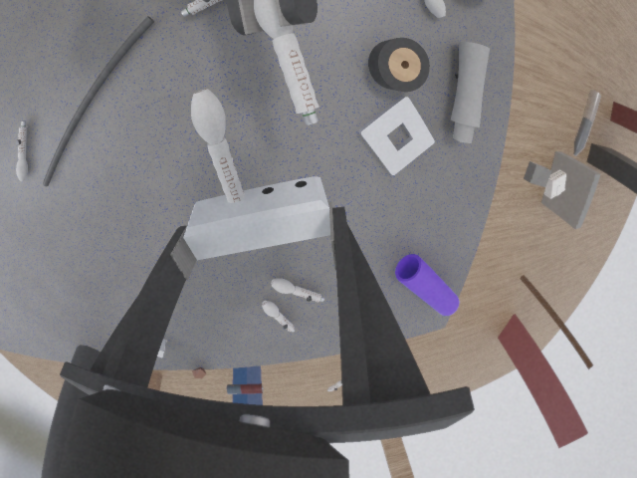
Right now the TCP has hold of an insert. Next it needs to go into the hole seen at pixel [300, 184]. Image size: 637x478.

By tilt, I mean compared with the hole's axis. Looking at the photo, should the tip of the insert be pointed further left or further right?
It should be pointed further left.

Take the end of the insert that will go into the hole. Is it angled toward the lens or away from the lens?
Toward the lens

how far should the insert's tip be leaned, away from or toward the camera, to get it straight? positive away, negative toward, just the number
+11.5°

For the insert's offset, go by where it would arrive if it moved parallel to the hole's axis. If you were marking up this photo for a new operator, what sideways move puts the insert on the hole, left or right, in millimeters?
Left, 7.5 mm

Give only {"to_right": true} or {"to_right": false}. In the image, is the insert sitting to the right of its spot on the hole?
{"to_right": true}

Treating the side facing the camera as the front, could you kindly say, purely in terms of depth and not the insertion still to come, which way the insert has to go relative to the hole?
Toward the back
